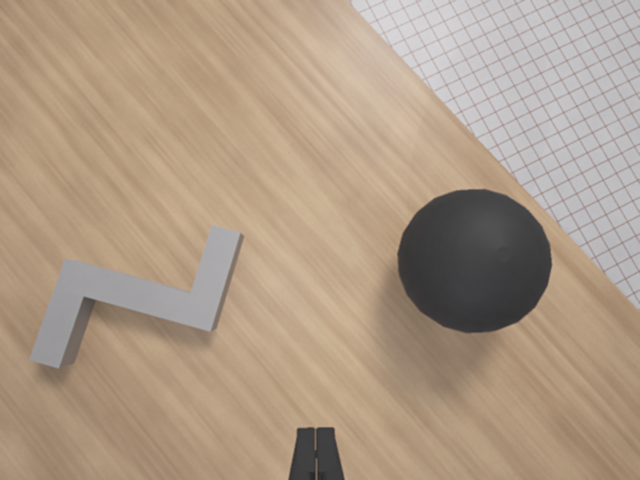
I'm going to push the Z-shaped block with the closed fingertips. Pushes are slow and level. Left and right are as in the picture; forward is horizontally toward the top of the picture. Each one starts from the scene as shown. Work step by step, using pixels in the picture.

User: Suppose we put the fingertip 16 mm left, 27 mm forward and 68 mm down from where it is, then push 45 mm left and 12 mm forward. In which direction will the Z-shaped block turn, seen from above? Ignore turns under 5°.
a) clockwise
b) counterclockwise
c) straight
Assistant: Center of mass: [142, 294]
Path: [282, 334] to [196, 310]
The line of the push goes through the center of mass.
That leaves almost no lever to turn it.
Answer: c

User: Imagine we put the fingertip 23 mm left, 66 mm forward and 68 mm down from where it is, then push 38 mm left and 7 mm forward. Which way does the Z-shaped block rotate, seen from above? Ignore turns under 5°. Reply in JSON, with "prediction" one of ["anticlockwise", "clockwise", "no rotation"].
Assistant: Center of mass: [142, 294]
Path: [271, 259] to [199, 245]
Looking along the push, its line passes 30 mm right of the center of mass.
Pushing on the right turns it counterclockwise.
Answer: {"prediction": "anticlockwise"}

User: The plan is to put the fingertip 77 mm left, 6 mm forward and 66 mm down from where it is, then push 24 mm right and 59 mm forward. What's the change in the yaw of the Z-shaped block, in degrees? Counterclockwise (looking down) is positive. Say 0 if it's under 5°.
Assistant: Center of mass: [142, 294]
Path: [160, 377] to [212, 261]
Looking along the push, its line passes 27 mm right of the center of mass.
Pushing on the right turns it counterclockwise.
Answer: 35

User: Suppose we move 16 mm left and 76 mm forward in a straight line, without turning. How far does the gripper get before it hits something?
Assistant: Path of the gripper's tip: [315, 437] to [273, 218]
Height above the table: 75 mm to 75 mm
Nothing is in the way.
Answer: All the way

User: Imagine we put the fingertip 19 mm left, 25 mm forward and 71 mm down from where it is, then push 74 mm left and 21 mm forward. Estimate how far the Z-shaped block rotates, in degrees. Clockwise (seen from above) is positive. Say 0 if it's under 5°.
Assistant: Center of mass: [142, 294]
Path: [277, 337] to [137, 296]
Looking along the push, its line passes 2 mm left of the center of mass.
That leaves almost no lever to turn it.
Answer: 0

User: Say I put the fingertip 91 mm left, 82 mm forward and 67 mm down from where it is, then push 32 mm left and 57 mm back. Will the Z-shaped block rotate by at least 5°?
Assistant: Center of mass: [142, 294]
Path: [142, 228] to [72, 338]
Looking along the push, its line passes 18 mm right of the center of mass.
Pushing on the right turns it counterclockwise.
Answer: Yes
